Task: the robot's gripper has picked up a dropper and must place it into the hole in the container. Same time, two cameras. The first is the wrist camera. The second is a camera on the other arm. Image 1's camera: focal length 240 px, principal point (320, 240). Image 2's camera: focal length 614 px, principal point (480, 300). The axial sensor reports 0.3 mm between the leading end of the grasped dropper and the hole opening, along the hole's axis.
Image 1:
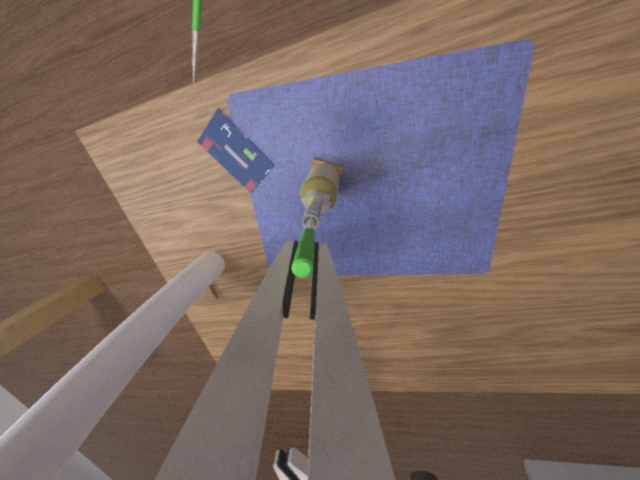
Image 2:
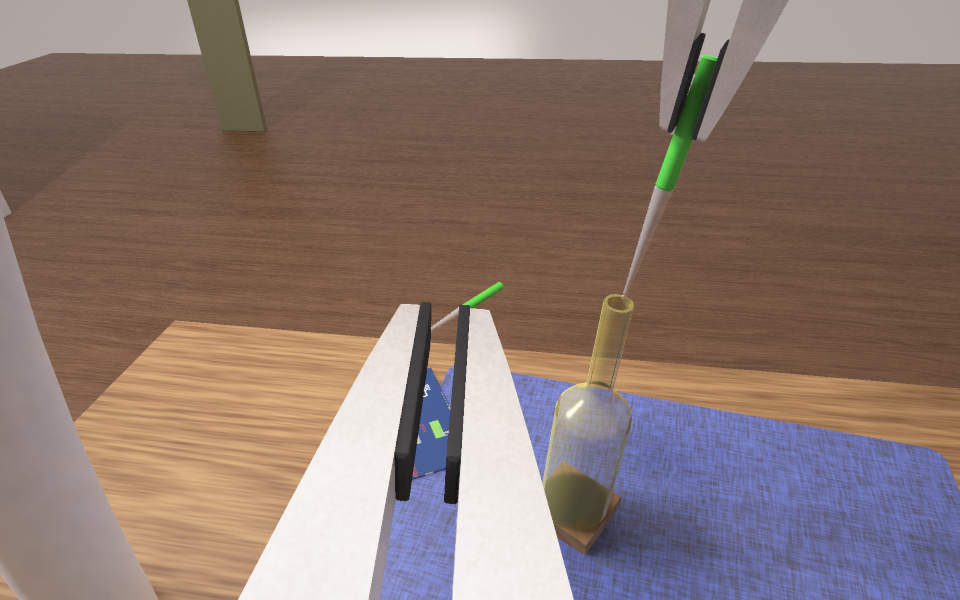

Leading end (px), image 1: (311, 217)
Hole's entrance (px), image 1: (310, 222)
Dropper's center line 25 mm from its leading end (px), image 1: (310, 224)
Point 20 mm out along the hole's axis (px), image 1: (306, 233)
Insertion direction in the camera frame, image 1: [0.09, -0.46, 0.88]
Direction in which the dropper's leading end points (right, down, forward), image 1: [0.00, -0.27, 0.96]
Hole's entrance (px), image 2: (618, 303)
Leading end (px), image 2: (623, 298)
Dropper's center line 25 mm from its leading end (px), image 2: (641, 248)
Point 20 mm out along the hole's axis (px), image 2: (627, 266)
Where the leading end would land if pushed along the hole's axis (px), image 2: (623, 298)
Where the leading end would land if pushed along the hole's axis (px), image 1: (311, 217)
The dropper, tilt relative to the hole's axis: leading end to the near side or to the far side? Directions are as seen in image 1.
Far side
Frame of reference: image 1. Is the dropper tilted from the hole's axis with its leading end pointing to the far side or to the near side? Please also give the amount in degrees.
13° to the far side
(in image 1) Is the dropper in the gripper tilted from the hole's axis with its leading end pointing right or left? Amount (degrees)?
1° left
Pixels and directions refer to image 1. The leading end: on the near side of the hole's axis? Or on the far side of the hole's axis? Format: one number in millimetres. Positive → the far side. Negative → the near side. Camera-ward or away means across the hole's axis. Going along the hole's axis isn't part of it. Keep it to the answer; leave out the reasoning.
-4.3
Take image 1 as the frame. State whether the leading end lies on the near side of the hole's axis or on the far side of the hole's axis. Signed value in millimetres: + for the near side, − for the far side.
4.3
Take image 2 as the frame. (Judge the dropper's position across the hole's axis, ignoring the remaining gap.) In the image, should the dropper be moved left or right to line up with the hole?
Left
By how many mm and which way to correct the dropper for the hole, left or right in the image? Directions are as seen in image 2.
1.6 mm left
